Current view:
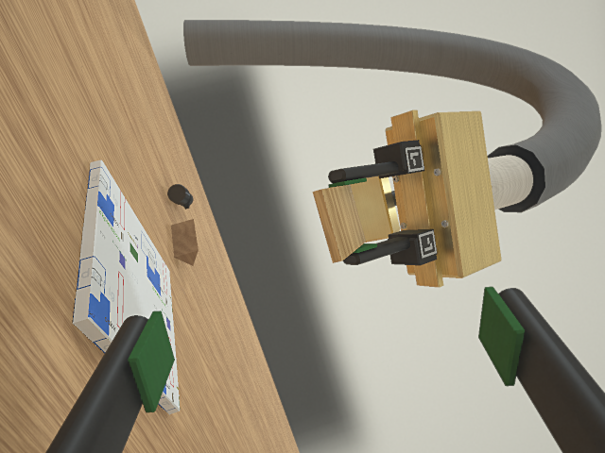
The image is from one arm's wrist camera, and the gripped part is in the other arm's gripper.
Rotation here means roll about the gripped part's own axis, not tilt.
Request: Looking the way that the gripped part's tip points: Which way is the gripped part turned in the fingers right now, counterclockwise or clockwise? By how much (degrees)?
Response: Clockwise, 6°

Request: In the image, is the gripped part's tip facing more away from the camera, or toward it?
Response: Toward

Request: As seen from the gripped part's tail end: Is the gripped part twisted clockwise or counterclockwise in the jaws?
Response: Clockwise
